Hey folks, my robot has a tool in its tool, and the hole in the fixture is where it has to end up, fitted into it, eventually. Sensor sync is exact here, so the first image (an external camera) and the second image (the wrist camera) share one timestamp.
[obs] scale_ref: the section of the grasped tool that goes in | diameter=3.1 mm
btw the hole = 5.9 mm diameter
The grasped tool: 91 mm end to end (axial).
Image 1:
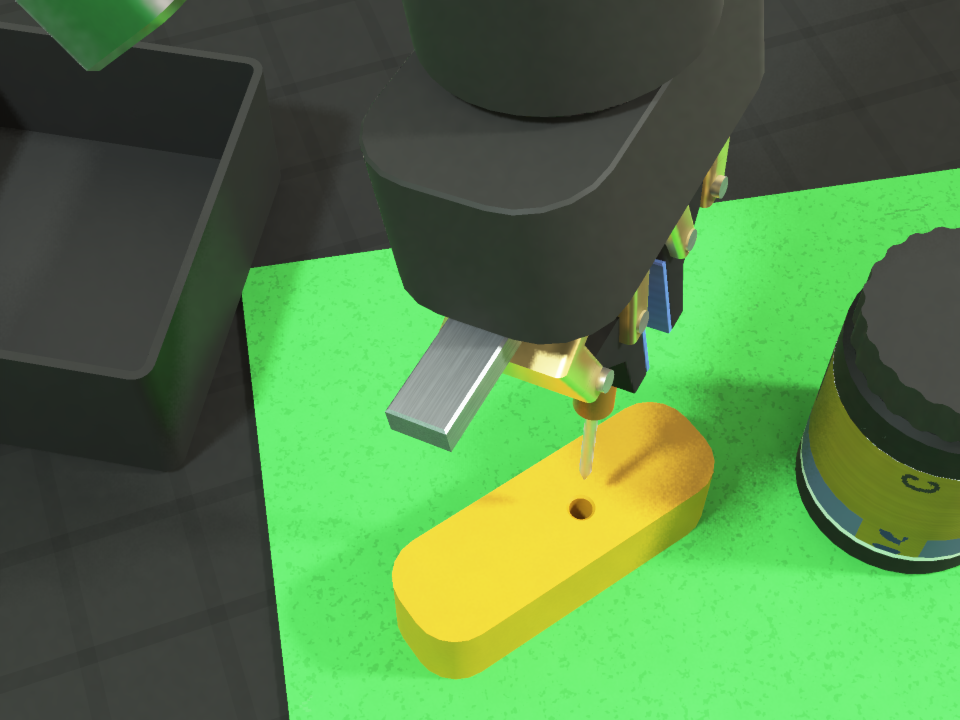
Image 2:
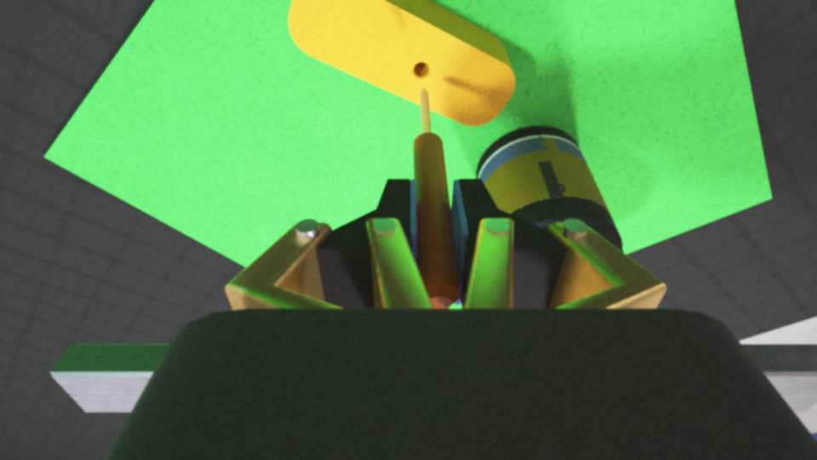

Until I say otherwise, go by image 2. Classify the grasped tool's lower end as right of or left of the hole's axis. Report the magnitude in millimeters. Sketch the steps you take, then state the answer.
Tip at (423, 87), hole at (421, 70)
Gap along the axis ≈ 13.7 mm
Pushed straight in, it lands at (422, 69)
Its miss has a component of 1.5 px right
Scale that way ≈ 2.59 px/mm
Offset = 1.5 / 2.59 = 0.6 mm
=> Right, 0.6 mm

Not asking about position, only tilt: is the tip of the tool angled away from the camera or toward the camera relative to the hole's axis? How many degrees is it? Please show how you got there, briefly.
If it were straight, the tool would be seen about 29° from end-on
It's seen about 28° from end-on
Its tail end leans 29 - 28 = 1° toward the camera, so its tip points away from the camera
=> Away, 1°

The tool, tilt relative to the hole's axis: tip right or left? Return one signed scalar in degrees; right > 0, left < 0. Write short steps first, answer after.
Tip at (423, 87)
50 mm back along its center line: (430, 177)
If it were straight, that would be at (428, 178)
The difference has a component of 2.1 px right
At about 3.58 px/mm, that's 2.1 / 3.58 = 0.6 mm
Its tail end leans asin(0.6 / 50) = 1° that way, so its tip points left
=> -1

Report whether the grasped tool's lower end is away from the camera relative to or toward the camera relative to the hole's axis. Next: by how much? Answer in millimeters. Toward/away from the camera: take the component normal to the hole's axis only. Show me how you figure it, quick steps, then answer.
Image 2: tip at (423, 87), hole at (421, 70)
Image 1: tip at (584, 479), hole at (580, 507)
Let g be the gap along the axis, d the offset away from image 2's camera, and s the offset to the right in image 2
s ≈ 0.6 mm
In image 2 it looks 5.9 mm out along the axis: 0.45 g + 0.9 d = 5.9
In image 1 it looks 6.9 mm out along the axis: 0.46 g - 0.25 d + 0.85 s = 6.9
Solving: g = 13.7 mm, d = -0.3 mm
=> Toward, 0.3 mm
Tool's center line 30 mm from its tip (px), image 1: (592, 414)
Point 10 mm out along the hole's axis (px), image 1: (583, 488)
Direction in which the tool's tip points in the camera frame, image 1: [0.00, 0.55, 0.83]
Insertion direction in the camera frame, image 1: [0.00, 0.54, 0.84]
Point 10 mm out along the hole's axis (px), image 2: (421, 83)
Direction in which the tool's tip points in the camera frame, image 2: [-0.01, -0.74, 0.68]
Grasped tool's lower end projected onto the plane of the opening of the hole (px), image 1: (580, 505)
